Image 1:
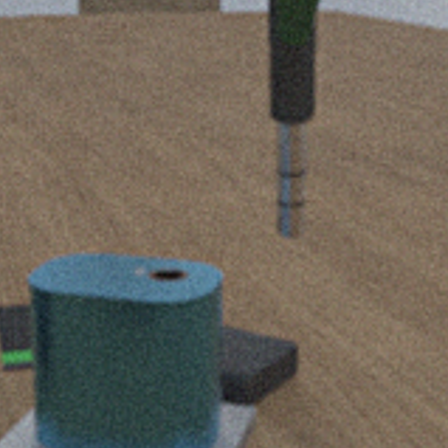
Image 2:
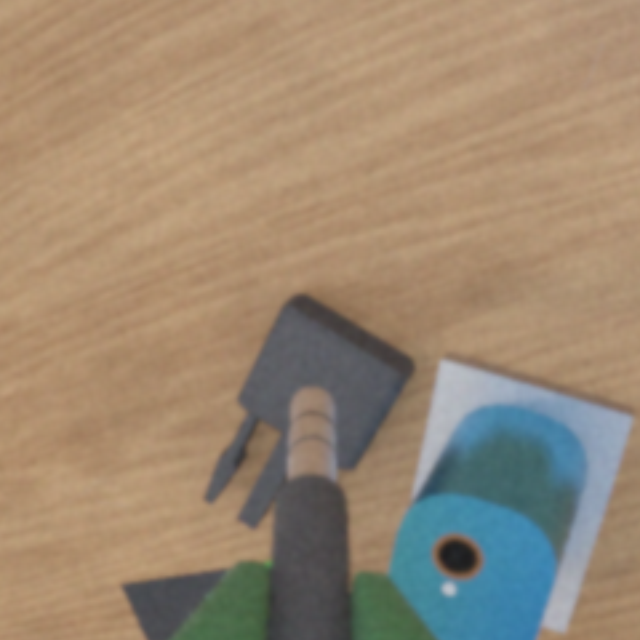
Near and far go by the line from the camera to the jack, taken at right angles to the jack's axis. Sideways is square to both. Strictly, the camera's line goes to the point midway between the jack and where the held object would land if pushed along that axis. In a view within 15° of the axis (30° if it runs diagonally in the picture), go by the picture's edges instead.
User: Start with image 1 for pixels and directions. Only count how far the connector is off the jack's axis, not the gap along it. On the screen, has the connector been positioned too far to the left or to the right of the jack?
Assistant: It has been positioned too far to the right.

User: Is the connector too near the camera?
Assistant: No

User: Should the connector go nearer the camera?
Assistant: Yes

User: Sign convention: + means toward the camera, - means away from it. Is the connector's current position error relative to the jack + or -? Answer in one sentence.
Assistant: The error is -.

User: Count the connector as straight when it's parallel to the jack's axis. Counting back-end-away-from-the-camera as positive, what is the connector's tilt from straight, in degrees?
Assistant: -19 degrees

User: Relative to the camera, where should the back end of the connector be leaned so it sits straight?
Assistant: Away from the camera

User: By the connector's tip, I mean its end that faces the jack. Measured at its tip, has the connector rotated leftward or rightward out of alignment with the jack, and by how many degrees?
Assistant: Rightward, 2°
